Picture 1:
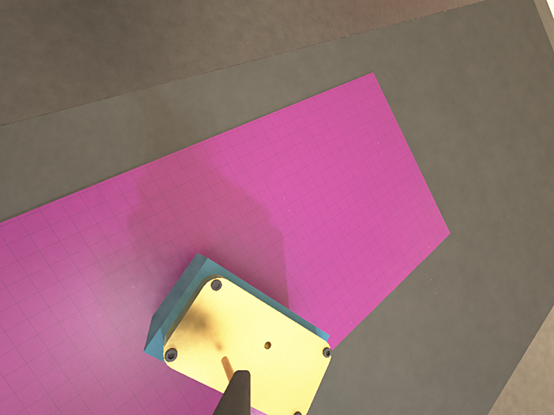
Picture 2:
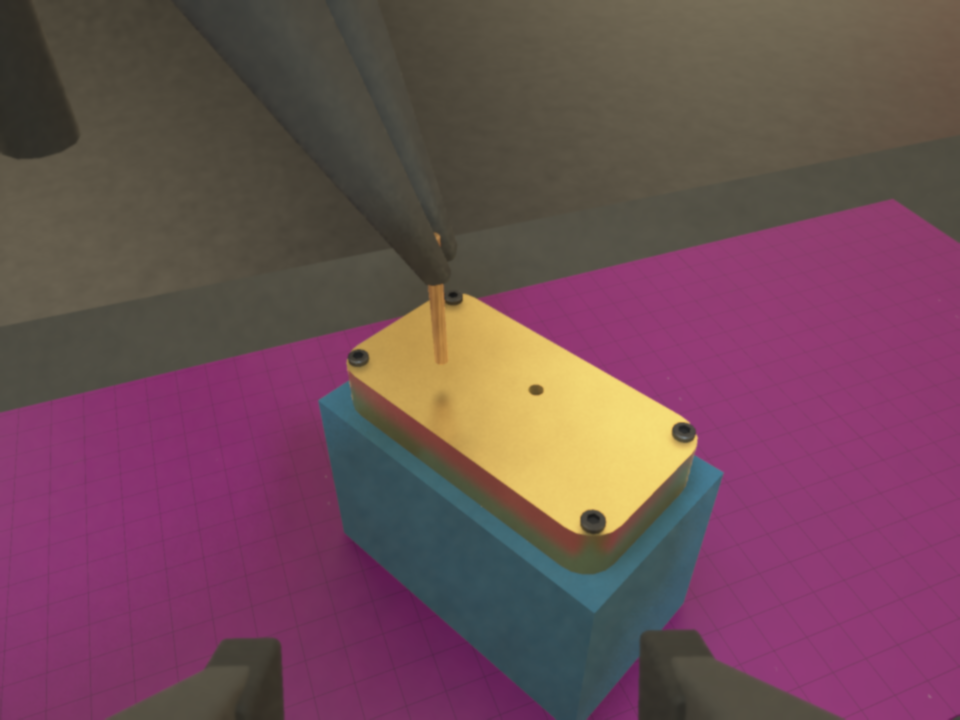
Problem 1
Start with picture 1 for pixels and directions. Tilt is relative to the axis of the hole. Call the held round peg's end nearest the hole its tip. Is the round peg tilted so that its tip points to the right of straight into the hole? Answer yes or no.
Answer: yes
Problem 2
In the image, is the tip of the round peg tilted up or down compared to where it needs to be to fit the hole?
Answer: down
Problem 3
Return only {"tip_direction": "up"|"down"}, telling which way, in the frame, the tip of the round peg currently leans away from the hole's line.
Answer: {"tip_direction": "down"}
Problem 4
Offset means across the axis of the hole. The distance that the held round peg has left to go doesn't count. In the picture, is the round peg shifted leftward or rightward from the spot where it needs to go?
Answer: It's shifted leftward.
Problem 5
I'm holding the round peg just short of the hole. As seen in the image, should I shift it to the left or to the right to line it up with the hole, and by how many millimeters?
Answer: To the right, 27.9 mm
